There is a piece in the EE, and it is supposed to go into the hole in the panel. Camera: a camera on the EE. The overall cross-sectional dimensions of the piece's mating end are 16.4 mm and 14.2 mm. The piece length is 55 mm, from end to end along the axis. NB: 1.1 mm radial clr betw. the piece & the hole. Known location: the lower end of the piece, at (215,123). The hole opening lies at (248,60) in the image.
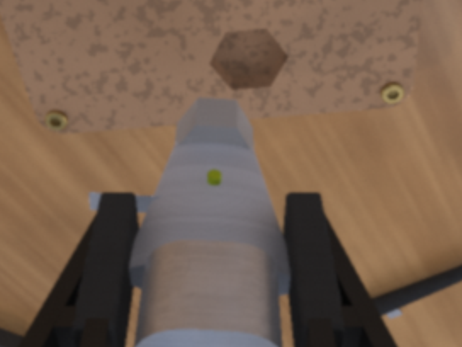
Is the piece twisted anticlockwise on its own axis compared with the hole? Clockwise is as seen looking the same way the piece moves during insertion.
no
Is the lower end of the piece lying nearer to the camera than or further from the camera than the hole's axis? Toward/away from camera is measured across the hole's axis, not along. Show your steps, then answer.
Leading end at (215,123), hole at (248,60)
Gap along the axis ≈ 19.5 mm
Pushed straight in, it lands at (215,73)
Its miss has a component of 11.9 px further from the camera
Scale that way ≈ 3.49 px/mm
Offset = 11.9 / 3.49 = 3.4 mm
So: further
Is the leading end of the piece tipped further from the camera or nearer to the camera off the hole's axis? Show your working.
Leading end at (215,123)
50 mm back along its center line: (208,335)
If it were straight, that would be at (212,330)
The difference has a component of 5.8 px further from the camera
At about 3.92 px/mm, that's 5.8 / 3.92 = 1.5 mm
Its tail end leans asin(1.5 / 50) = 2° that way, so its leading end points nearer to the camera
So: nearer
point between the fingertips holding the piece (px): (211,216)
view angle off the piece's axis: 40 deg
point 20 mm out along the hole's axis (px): (252,110)
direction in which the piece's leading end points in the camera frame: [0.01, -0.60, 0.80]
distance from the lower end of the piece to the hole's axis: 8.7 mm
